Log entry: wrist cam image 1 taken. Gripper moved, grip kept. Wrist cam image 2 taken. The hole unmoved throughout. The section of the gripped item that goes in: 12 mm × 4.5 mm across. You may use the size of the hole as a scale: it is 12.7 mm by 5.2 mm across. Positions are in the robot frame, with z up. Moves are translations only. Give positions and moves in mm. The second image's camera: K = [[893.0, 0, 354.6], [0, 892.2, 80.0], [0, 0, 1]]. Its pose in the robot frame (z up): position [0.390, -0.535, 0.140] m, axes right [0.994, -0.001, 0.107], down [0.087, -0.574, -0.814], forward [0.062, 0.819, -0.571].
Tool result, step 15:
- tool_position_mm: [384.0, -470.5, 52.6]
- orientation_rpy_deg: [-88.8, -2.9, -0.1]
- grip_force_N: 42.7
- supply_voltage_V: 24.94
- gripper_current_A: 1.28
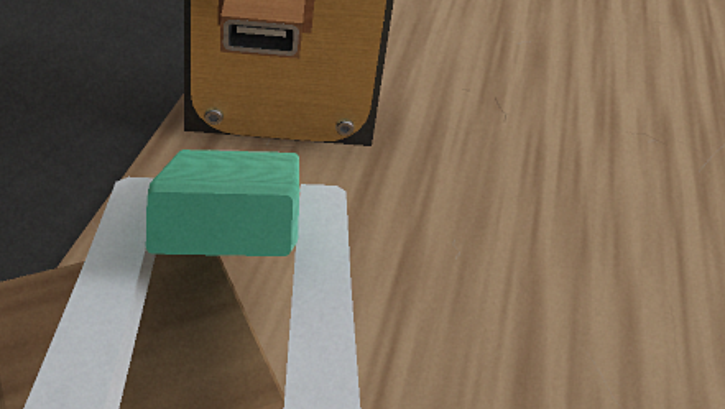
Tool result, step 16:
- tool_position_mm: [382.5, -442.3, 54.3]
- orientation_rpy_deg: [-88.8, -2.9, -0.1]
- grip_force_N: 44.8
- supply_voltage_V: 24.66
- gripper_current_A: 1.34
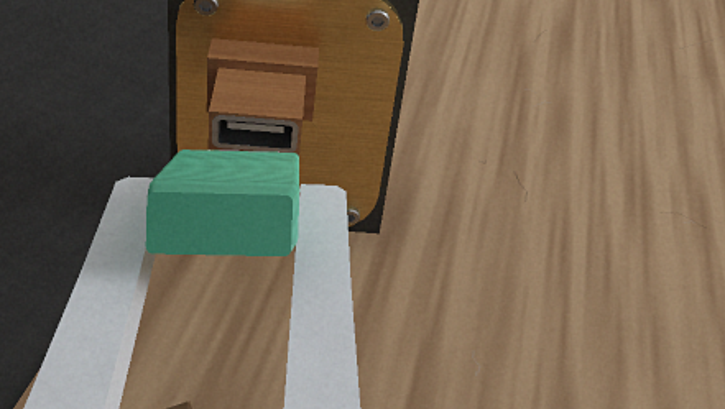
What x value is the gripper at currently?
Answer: 382.5
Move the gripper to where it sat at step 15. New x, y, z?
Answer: [384.0, -470.5, 52.6]
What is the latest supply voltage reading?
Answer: 24.66 V
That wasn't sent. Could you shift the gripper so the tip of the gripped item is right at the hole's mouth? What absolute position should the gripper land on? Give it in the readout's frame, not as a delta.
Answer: [383.8, -434.8, 54.7]
